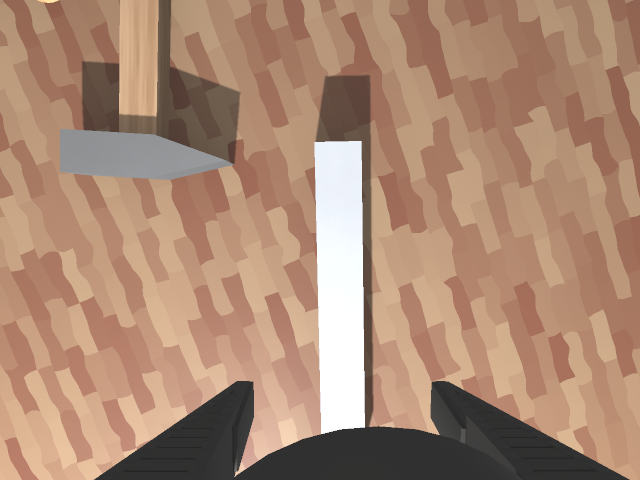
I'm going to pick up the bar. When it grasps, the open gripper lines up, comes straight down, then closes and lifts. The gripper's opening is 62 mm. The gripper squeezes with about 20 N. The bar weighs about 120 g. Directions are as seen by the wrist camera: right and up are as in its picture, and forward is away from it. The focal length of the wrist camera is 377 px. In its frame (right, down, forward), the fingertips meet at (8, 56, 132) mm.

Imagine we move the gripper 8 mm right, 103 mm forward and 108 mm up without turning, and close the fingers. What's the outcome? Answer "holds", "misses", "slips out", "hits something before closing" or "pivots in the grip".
holds
